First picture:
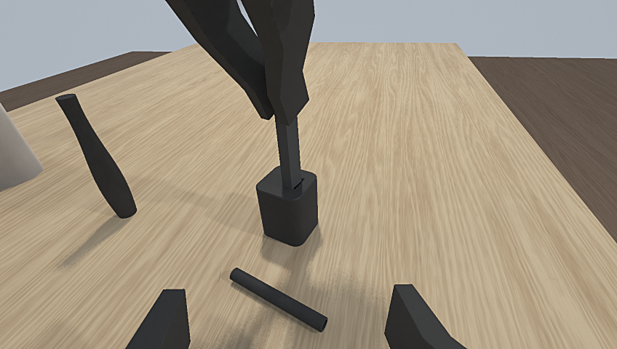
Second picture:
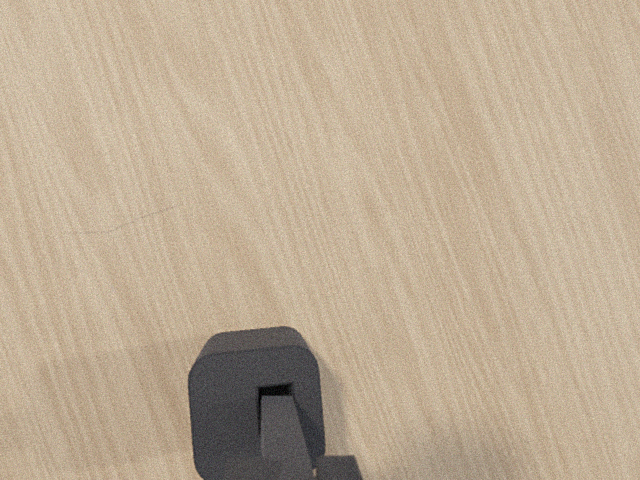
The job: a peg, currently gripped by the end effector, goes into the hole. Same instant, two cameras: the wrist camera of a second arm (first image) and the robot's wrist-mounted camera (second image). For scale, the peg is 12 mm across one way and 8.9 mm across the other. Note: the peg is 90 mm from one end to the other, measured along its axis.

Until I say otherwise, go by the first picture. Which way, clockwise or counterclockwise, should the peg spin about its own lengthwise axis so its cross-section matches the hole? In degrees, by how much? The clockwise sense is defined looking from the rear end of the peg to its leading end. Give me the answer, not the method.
Counterclockwise, 6°
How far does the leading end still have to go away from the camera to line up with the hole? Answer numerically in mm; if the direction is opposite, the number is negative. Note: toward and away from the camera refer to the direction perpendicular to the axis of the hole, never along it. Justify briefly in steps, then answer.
The first picture: leading end at (292, 183), hole at (293, 181)
The second picture: leading end at (276, 416), hole at (276, 408)
Let g be the gap along the axis, d the offset away from the first picture's camera, and s the offset to the right in the first picture
s ≈ -1.4 mm
In the first picture it looks -1.0 mm out along the axis: 0.81 g + 0.59 d = -1.0
In the second picture it looks 2.3 mm out along the axis: 0.26 g - 0.83 d - 0.49 s = 2.3
Solving: g = 0.1 mm, d = -1.9 mm
So: 1.9
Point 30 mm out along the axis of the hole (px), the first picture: (290, 147)
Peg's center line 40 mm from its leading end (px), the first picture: (287, 135)
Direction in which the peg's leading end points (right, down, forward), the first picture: [0.04, 0.82, 0.57]
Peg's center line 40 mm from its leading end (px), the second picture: (283, 468)
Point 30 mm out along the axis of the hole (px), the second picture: (281, 442)
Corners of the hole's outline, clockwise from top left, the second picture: (257, 388), (291, 384), (295, 429), (260, 433)
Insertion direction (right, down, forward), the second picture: [-0.12, 0.03, 0.99]
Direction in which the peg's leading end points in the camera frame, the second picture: [-0.12, 0.03, 0.99]
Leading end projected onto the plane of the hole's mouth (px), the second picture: (276, 416)
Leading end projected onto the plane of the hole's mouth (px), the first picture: (292, 183)
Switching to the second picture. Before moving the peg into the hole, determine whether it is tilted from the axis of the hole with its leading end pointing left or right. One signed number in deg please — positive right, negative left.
0
